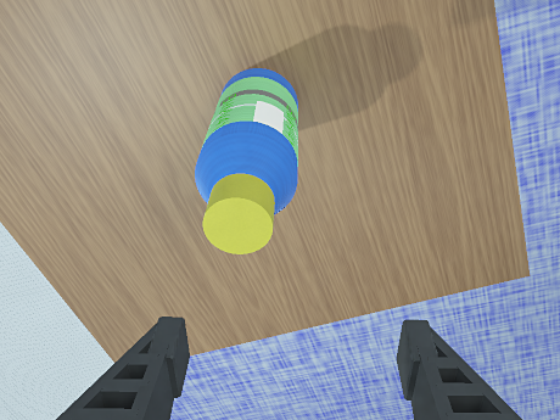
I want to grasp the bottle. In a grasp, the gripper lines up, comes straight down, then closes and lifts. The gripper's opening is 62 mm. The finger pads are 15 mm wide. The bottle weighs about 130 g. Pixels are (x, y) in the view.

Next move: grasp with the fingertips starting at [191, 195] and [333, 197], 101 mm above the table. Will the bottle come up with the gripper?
Yes.
